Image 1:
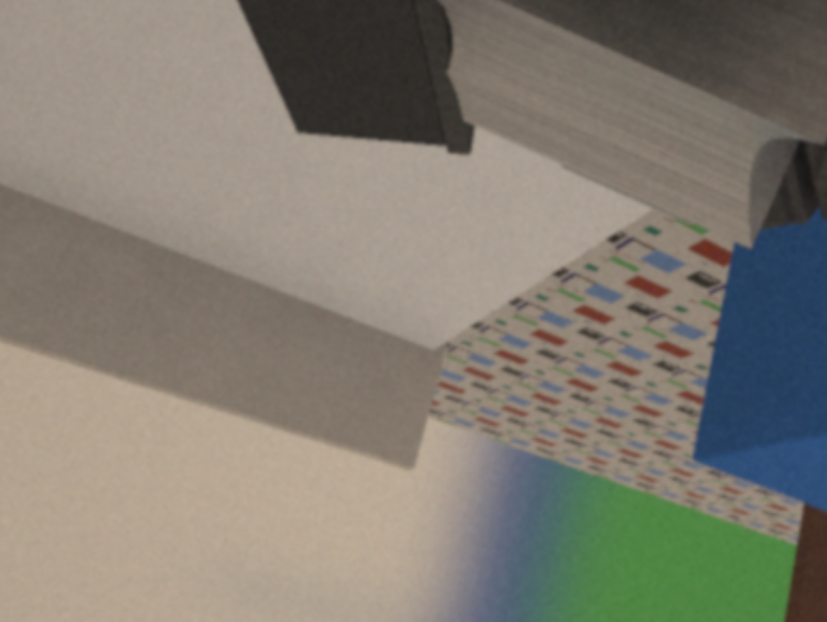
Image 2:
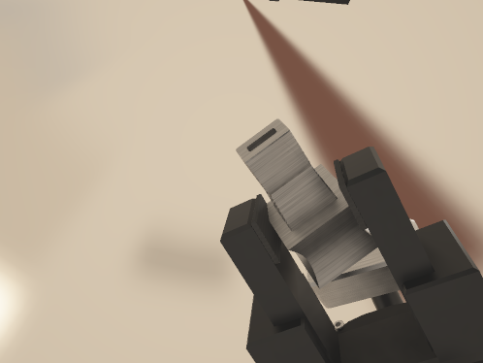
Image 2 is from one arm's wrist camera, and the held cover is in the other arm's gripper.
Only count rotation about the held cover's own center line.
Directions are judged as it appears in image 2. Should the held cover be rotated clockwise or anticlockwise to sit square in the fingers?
clockwise
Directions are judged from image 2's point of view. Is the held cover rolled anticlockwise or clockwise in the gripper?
anticlockwise
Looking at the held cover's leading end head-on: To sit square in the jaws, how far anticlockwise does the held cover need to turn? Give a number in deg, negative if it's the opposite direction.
-18.5
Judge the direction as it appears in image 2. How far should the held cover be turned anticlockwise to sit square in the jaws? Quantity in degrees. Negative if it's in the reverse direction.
-18.5
